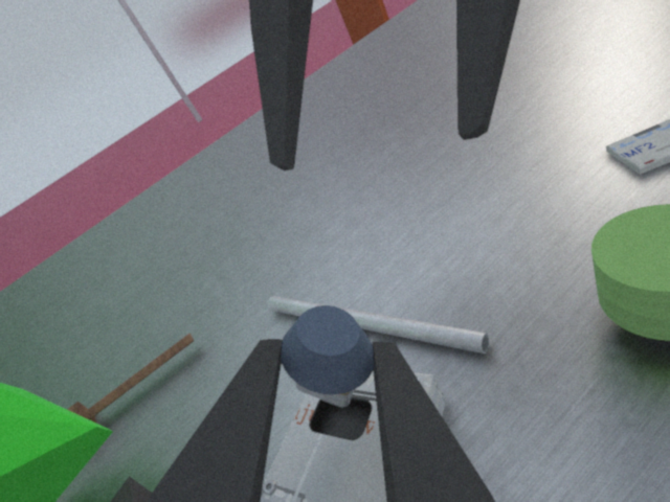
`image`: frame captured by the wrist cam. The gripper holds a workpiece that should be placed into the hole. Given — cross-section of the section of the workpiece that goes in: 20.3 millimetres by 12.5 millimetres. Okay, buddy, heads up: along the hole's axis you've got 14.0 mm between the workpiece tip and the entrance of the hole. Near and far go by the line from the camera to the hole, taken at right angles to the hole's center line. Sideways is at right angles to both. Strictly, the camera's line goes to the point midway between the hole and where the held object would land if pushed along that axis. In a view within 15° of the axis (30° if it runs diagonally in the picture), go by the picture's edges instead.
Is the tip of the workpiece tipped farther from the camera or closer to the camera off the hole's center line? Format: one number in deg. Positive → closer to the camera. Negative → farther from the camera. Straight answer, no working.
-23

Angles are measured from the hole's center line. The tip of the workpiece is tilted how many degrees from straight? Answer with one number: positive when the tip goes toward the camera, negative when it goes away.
-23°

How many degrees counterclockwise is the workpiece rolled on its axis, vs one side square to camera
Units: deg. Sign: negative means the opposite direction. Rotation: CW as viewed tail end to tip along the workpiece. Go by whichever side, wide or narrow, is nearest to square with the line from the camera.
-21

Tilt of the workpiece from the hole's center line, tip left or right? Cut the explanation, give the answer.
Left

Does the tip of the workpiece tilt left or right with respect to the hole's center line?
Left

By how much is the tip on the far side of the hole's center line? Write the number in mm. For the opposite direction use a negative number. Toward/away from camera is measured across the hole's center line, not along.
3.2

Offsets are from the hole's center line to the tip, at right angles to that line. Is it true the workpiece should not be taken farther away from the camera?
Yes

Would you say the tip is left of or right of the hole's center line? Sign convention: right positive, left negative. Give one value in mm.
3.0

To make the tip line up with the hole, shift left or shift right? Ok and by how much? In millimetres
Left, 3.0 mm

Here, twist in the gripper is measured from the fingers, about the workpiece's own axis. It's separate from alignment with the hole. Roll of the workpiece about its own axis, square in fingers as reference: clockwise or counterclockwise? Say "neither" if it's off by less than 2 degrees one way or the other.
Clockwise
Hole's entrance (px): [340, 415]
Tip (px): [326, 384]
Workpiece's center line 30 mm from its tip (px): [327, 341]
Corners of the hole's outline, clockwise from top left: [322, 393], [374, 401], [359, 441], [306, 429]
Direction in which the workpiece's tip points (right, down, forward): [-0.02, 0.67, 0.74]
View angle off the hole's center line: 39 degrees
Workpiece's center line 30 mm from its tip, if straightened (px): [287, 333]
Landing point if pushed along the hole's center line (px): [342, 405]
